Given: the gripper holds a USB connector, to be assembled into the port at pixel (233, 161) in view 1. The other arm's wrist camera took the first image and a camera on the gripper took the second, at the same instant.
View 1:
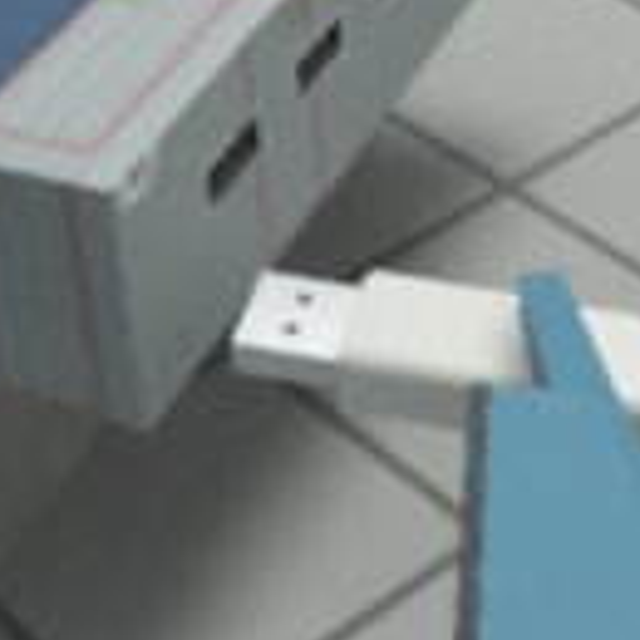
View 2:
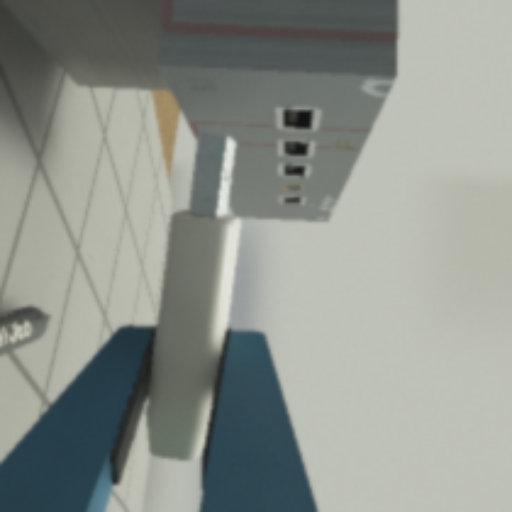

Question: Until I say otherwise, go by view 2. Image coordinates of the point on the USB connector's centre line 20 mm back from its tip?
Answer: (200, 266)
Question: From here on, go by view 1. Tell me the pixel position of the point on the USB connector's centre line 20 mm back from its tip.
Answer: (424, 351)
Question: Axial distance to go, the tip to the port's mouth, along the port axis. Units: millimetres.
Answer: 6 mm
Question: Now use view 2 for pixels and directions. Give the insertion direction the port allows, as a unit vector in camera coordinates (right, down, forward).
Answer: [0.05, -0.99, 0.14]
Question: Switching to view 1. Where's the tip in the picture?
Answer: (248, 320)
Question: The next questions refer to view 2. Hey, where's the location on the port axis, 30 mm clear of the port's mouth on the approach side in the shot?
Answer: (289, 297)
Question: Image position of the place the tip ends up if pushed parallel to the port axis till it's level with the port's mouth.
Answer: (220, 95)
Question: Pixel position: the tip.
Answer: (217, 136)
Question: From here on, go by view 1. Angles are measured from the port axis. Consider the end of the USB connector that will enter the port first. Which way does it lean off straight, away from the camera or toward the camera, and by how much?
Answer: Toward the camera, 11°
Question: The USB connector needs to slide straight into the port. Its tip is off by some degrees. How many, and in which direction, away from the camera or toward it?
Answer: 11 degrees, toward the camera.
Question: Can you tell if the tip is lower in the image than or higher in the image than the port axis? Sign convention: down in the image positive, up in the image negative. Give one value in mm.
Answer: +17
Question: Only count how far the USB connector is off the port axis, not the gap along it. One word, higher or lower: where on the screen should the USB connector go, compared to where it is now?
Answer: higher
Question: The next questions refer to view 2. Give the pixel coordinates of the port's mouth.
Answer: (298, 119)
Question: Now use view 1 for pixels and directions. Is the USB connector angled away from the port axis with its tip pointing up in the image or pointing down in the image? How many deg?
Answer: 3° down
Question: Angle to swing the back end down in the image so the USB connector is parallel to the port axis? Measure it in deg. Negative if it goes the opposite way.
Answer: +3
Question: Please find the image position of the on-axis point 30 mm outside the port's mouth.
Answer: (480, 214)
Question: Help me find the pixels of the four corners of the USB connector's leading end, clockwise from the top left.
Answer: (263, 270), (263, 301), (232, 372), (231, 340)
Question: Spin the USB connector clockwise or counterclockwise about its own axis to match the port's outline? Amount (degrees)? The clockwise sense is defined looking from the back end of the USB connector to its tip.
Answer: 0°
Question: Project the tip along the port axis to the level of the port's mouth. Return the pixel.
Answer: (195, 308)
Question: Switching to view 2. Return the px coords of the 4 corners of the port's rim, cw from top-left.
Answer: (283, 108), (314, 109), (311, 129), (283, 127)
